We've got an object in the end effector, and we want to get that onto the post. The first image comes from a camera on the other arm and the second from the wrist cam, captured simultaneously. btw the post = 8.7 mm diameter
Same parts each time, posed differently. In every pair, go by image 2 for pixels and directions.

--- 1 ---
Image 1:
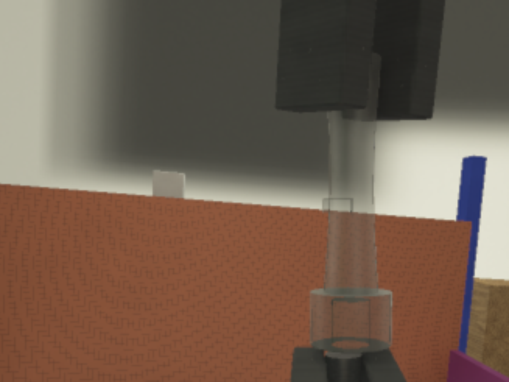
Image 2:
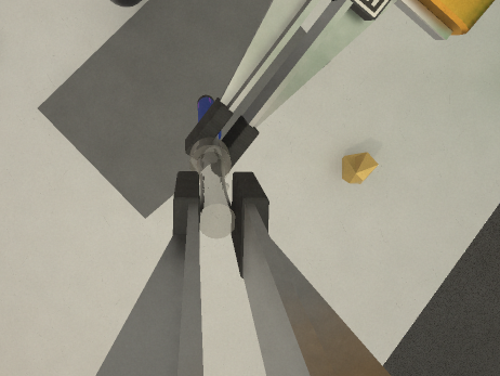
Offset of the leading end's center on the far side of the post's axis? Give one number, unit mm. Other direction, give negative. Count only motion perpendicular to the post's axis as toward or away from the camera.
-0.7
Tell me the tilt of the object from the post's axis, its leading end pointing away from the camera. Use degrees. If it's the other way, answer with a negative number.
0
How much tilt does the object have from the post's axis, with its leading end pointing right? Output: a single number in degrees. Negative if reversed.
0
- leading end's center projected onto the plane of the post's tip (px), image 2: (209, 154)
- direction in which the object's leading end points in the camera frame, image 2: [-0.02, -0.25, 0.97]
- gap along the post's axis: 2.2 mm

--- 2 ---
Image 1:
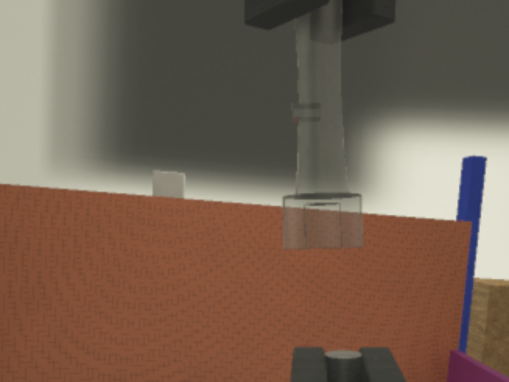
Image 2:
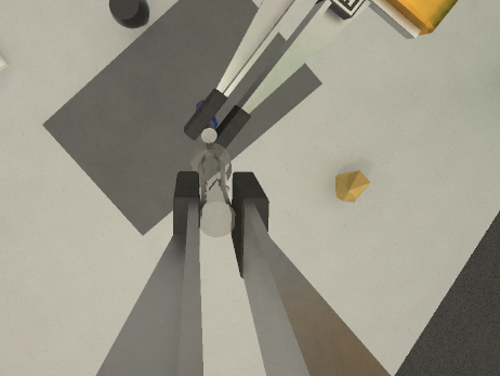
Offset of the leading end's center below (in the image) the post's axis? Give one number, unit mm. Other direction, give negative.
8.0
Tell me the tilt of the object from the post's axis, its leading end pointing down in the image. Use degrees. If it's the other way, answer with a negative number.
-3
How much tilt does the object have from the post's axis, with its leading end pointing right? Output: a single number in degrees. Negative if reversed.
0
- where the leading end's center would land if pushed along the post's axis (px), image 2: (208, 149)
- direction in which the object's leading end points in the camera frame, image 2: [-0.01, -0.20, 0.98]
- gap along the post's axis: 24.7 mm

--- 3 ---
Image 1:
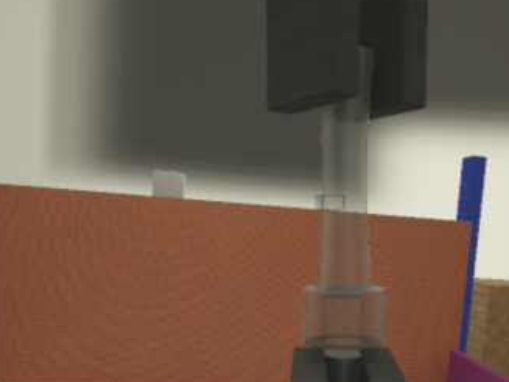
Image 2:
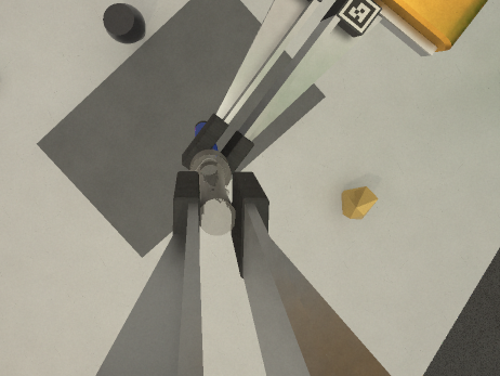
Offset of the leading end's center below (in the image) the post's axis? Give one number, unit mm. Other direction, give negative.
0.0
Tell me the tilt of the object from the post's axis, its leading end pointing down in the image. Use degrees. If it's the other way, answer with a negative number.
0
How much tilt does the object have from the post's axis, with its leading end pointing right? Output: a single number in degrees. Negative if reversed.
0
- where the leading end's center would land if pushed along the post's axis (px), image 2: (209, 166)
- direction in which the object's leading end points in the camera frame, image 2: [-0.02, -0.13, 0.99]
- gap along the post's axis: 3.1 mm
